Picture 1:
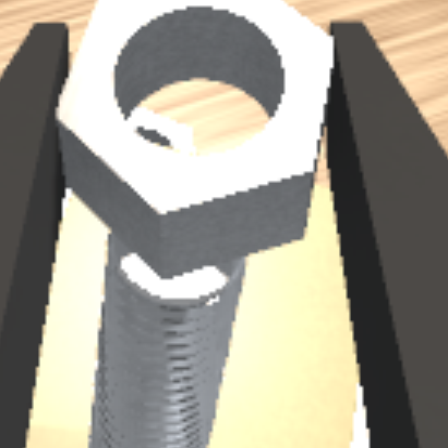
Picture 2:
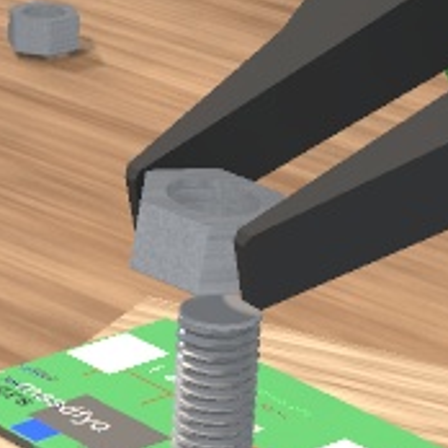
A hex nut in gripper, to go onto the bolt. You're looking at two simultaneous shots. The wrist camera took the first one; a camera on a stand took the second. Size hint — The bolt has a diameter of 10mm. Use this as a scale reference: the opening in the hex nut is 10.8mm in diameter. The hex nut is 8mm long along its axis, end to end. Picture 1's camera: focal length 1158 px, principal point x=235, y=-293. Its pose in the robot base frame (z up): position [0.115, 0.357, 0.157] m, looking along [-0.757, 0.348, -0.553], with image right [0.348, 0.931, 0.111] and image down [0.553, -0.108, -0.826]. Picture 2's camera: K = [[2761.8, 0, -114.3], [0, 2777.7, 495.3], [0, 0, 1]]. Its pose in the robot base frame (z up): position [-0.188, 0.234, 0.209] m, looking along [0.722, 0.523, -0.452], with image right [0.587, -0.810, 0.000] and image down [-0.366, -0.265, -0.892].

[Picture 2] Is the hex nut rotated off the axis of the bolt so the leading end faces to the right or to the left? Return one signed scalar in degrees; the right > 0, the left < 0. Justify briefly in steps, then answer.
Leading end at x=200, y=265
10 mm back along its center line: x=215, y=184
If it were straight, that would be at x=205, y=182
The difference has a component of 10.6 px to the right
At about 8.87 px/mm, that's 10.6 / 8.87 = 1.2 mm
Its back end leans asin(1.2 / 10) = 7° that way, so its leading end points to the left
Answer: -7
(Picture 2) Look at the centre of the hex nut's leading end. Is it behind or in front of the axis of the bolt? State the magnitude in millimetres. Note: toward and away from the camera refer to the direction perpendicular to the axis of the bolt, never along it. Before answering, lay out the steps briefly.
Picture 2: leading end at x=200, y=265, bolt at x=219, y=308
Picture 1: leading end at x=199, y=149, bolt at x=179, y=234
Let g be the gap along the axis, d the offset away from picture 2's camera, and s the offset to the right in picture 2
s ≈ -2.5 mm
In picture 2 it looks 4.9 mm out along the axis: 0.92 g + 0.39 d = 4.9
In picture 1 it looks 0.5 mm across the axis (right is positive): 0.82 d - 0.58 s = 0.5
Solving: g = 5.8 mm, d = -1.2 mm
Answer: In front, 1.2 mm
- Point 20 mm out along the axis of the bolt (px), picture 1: x=207, y=40
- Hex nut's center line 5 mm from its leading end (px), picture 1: x=199, y=107
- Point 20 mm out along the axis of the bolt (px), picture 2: x=229, y=144
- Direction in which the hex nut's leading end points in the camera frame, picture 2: [-0.12, 0.87, 0.48]
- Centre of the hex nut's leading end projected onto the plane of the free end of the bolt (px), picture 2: x=198, y=311
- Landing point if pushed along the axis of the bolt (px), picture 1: x=191, y=199
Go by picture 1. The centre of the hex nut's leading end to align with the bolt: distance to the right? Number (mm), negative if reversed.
-0.5
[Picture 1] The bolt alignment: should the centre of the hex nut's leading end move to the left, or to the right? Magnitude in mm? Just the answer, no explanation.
Left, 0.5 mm
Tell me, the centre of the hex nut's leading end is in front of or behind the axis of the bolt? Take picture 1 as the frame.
Behind
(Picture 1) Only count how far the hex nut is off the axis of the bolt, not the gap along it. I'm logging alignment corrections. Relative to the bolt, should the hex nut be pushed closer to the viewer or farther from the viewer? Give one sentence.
It should be pushed closer to the viewer.
